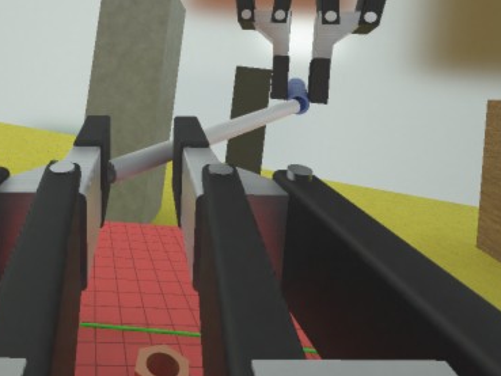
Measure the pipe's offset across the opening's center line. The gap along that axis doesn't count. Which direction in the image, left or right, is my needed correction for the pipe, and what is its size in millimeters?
Right, 2 mm
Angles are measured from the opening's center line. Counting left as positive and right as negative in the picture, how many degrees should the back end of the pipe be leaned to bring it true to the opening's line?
-28°
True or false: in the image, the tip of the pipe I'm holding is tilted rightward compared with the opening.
True
